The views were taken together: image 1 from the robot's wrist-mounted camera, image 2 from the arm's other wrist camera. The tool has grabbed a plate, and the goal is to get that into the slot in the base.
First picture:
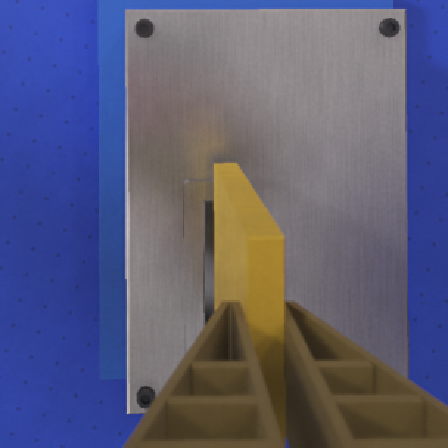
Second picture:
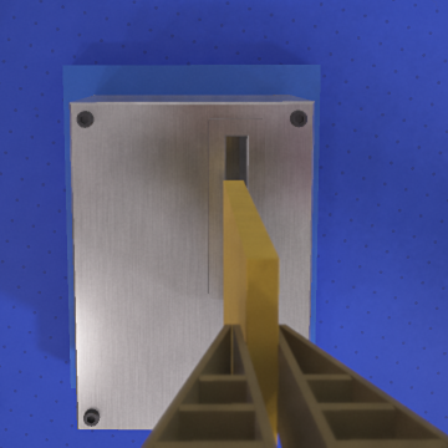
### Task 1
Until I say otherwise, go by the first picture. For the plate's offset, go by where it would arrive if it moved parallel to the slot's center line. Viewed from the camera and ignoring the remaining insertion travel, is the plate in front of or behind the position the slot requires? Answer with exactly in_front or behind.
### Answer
in_front
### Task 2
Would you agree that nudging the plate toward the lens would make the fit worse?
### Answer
Yes
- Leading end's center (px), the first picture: (225, 253)
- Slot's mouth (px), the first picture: (217, 289)
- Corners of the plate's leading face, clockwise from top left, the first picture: (213, 162), (236, 162), (237, 343), (214, 343)
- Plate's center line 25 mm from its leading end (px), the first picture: (236, 289)
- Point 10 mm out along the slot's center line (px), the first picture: (220, 304)
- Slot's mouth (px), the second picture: (236, 210)
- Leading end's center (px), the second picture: (233, 255)
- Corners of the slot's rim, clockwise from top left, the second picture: (226, 136), (247, 136), (246, 282), (225, 282)
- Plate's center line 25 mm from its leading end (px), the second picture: (240, 289)
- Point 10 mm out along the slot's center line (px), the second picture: (239, 219)
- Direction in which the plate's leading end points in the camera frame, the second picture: [0.01, -0.09, 1.00]
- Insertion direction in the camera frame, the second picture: [0.01, -0.09, 1.00]
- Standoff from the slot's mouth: 7.1 mm
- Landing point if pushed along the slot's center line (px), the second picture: (231, 247)
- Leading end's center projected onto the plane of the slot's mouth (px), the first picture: (223, 244)
